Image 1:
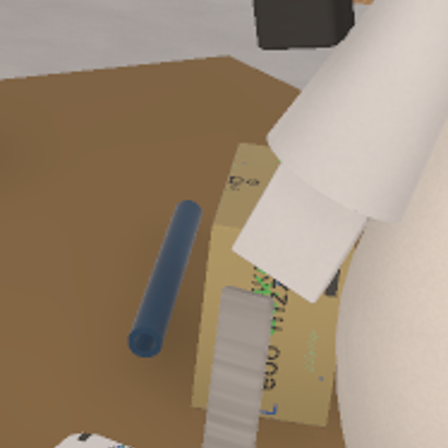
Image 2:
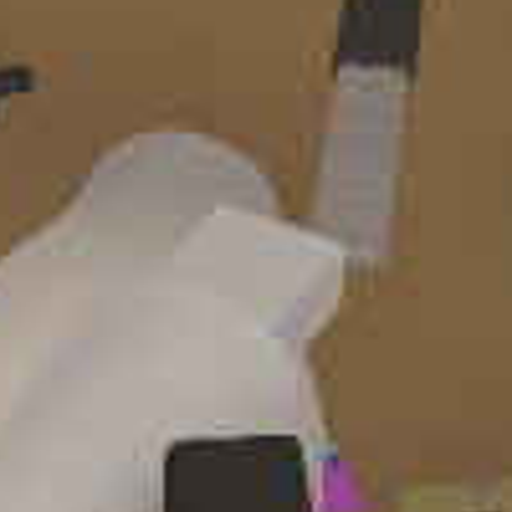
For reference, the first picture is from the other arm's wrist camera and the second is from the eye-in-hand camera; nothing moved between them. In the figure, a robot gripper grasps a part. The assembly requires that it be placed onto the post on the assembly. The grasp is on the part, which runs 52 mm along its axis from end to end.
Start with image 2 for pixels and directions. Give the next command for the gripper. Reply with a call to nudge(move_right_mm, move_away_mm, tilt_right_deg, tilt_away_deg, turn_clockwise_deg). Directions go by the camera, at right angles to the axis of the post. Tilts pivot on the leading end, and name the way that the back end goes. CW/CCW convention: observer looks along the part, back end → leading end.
nudge(6.2, 5.1, 21, -3, 0)
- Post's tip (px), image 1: (248, 292)
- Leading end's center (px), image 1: (279, 267)
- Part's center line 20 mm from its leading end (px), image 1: (349, 152)
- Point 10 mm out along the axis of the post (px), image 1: (256, 229)
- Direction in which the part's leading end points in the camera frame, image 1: [-0.45, 0.79, 0.40]
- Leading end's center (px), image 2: (280, 253)
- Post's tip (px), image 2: (344, 259)
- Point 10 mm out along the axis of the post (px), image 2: (333, 320)
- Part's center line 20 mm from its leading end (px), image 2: (170, 371)
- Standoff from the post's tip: 7.8 mm
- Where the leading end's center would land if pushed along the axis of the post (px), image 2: (290, 207)
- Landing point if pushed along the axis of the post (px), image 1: (272, 318)
